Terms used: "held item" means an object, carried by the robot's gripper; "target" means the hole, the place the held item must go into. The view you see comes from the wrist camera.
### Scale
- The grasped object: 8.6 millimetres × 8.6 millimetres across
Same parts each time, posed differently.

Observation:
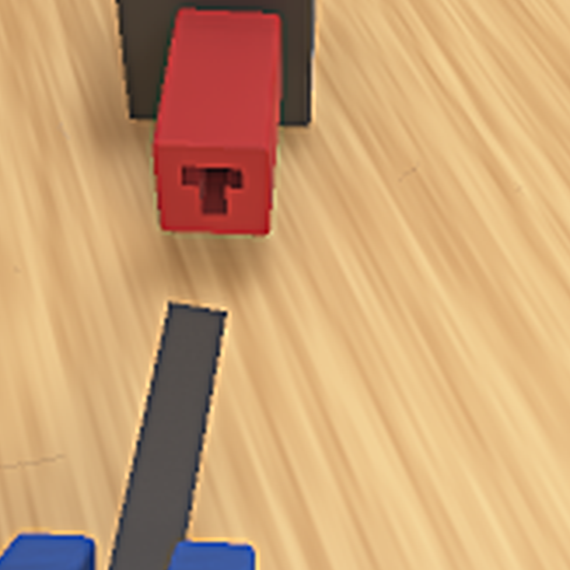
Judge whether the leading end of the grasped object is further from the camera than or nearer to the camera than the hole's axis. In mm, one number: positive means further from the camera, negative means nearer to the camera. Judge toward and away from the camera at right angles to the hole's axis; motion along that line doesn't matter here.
1.3

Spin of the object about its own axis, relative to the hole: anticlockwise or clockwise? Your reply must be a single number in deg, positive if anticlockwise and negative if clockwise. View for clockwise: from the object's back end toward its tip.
-8

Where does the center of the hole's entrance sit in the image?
(212, 191)

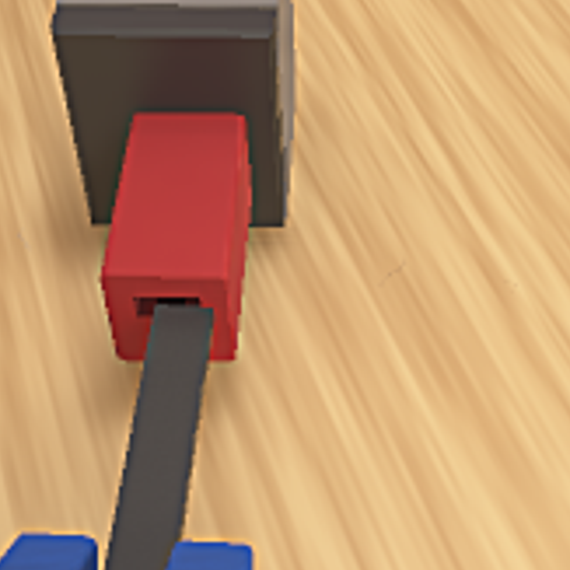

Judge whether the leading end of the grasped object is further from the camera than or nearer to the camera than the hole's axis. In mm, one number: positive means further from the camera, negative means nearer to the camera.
-0.6

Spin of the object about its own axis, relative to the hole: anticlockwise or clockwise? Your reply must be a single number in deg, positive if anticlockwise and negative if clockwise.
-2

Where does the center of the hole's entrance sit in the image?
(170, 321)

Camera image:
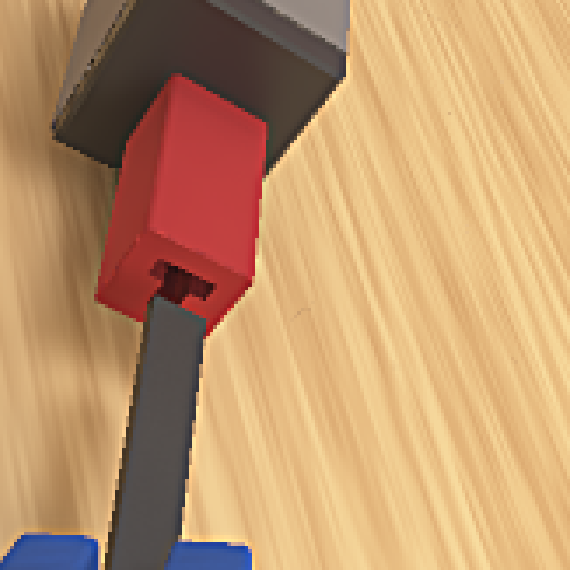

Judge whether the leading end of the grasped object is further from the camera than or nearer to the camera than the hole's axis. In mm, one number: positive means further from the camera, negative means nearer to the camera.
-0.2

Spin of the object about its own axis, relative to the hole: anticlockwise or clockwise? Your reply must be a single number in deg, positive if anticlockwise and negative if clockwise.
0

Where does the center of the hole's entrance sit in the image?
(173, 291)

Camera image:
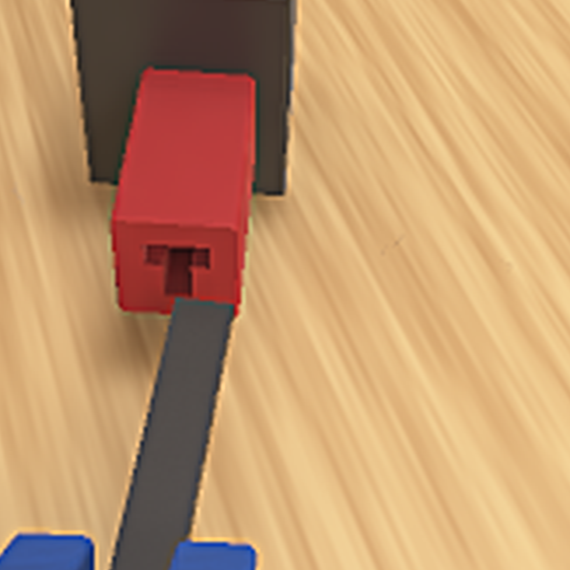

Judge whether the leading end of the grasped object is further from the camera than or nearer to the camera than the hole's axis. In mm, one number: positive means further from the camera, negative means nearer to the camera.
3.0

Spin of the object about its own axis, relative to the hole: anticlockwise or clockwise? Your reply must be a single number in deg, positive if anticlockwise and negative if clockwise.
0

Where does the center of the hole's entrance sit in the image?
(176, 271)

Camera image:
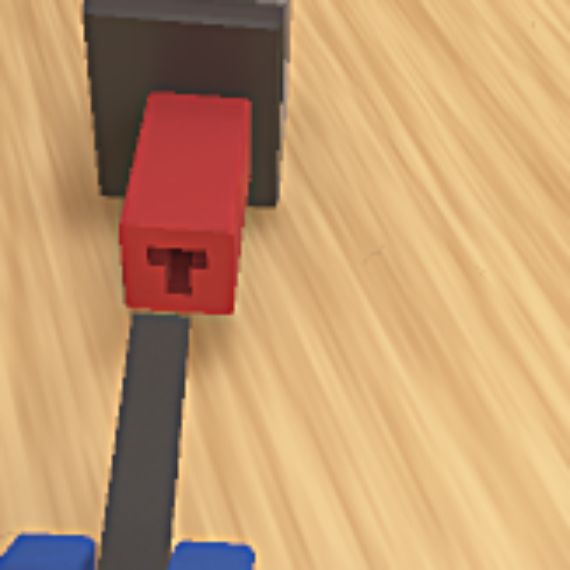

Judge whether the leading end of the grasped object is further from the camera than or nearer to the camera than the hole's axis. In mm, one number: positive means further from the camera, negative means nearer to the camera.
-5.7

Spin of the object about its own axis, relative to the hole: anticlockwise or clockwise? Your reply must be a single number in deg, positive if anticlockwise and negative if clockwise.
-2

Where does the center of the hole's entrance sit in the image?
(177, 271)

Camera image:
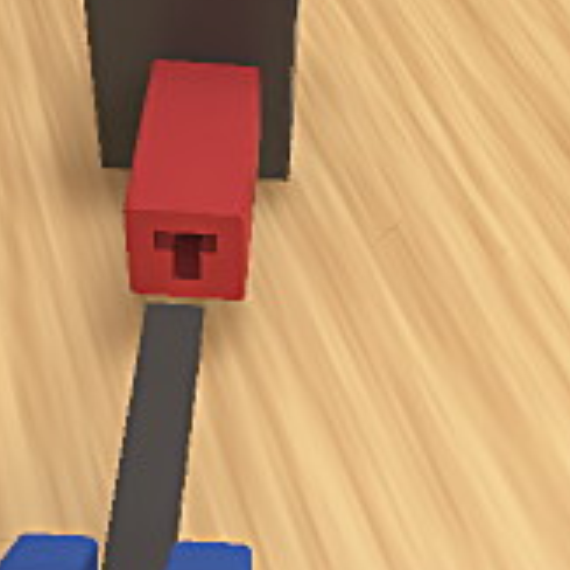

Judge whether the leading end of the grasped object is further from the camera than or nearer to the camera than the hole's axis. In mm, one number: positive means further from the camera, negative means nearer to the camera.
0.0

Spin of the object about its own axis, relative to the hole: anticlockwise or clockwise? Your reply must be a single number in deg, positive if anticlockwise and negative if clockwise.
0

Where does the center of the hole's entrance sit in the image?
(186, 256)
